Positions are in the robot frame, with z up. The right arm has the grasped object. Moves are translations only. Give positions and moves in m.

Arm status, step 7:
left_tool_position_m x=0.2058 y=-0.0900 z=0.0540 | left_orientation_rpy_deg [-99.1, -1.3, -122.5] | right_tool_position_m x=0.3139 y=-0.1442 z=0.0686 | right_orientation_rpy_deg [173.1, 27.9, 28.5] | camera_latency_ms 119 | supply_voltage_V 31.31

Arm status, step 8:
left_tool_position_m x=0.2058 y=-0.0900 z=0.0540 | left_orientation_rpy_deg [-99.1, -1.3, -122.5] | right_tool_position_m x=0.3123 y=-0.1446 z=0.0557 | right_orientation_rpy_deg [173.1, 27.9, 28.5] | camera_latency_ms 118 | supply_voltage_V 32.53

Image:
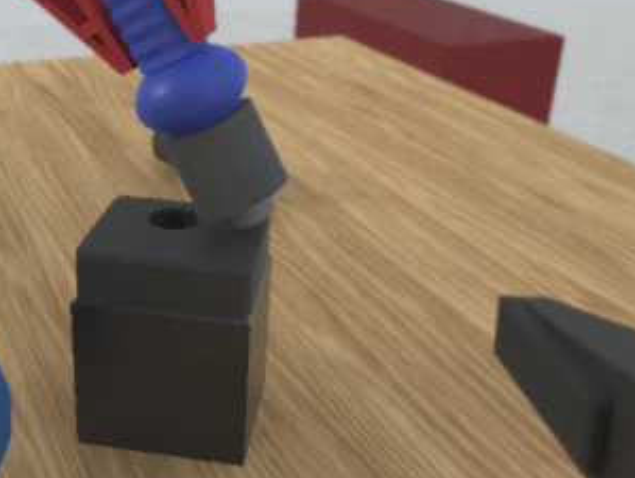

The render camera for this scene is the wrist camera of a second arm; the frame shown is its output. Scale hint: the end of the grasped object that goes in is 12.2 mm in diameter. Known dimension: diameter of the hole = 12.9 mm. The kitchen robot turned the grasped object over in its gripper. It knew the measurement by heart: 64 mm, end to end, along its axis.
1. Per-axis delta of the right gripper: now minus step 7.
x=-0.0016 y=-0.0004 z=-0.0129
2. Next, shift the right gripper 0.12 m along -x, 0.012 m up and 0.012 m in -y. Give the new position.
x=0.1923 y=-0.1566 z=0.0677
